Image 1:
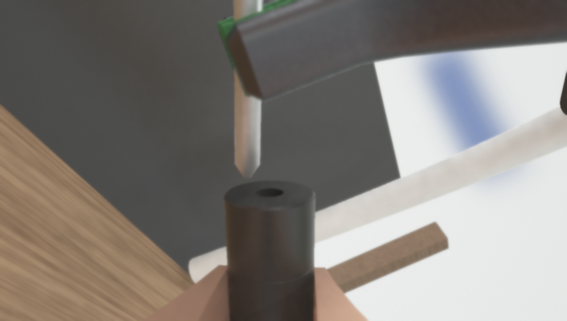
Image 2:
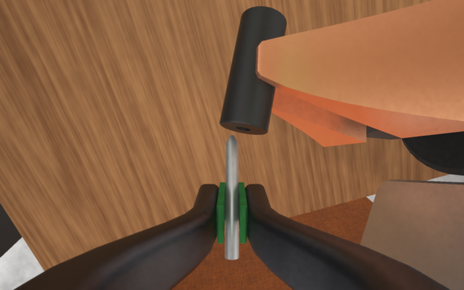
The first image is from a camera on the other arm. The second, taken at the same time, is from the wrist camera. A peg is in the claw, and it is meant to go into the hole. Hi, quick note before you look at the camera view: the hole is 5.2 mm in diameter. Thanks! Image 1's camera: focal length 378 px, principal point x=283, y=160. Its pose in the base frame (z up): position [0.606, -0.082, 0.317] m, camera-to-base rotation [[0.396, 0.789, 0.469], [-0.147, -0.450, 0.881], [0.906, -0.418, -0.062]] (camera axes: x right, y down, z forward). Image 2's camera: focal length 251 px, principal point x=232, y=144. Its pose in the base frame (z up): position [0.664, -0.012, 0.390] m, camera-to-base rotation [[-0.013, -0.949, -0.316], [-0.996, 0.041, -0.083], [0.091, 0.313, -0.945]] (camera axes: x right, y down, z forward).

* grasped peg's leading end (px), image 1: x=247, y=176
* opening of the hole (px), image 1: x=269, y=192
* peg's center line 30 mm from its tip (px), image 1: x=248, y=6
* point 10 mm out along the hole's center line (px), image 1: x=268, y=139
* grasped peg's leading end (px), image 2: x=231, y=135
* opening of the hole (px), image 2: x=243, y=128
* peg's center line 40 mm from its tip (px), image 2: x=231, y=254
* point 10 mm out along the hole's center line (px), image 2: x=237, y=157
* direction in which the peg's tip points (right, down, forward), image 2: [0.00, -0.99, 0.14]
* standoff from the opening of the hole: 2 mm
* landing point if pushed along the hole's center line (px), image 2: x=233, y=129
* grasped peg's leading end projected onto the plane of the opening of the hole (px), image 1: x=247, y=188
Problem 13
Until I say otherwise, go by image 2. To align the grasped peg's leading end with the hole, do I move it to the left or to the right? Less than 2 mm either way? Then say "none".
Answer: right
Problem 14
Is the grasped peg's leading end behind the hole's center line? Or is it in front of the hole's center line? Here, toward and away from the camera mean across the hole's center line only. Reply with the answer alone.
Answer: behind
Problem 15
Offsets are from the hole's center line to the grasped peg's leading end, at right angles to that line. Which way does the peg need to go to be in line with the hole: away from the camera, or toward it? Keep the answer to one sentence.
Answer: It needs to go toward the camera.
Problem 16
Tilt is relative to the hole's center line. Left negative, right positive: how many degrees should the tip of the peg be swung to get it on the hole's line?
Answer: 10.9°
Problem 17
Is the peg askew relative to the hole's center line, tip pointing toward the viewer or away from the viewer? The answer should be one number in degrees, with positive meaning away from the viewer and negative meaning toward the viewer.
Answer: 0.6
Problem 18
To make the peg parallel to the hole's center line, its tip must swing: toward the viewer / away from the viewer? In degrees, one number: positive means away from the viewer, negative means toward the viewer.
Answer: -0.6
